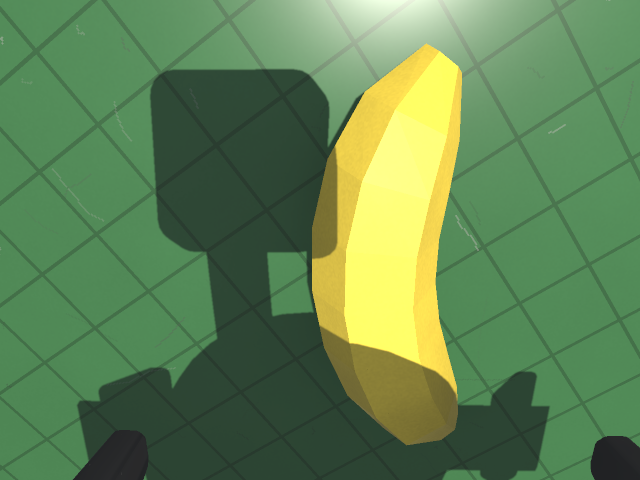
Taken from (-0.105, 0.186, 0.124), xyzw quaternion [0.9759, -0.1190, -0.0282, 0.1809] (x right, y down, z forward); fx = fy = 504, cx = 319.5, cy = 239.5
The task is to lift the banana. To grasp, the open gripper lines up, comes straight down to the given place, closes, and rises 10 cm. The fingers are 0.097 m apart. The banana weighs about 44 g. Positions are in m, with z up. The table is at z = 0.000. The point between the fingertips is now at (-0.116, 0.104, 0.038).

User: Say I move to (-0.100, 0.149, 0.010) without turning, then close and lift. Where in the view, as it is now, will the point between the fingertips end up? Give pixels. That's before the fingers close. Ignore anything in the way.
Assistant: (386, 206)

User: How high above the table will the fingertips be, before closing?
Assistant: 0.010 m

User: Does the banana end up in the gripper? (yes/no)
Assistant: yes

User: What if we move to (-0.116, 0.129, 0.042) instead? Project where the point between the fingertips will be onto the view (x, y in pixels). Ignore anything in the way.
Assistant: (344, 371)
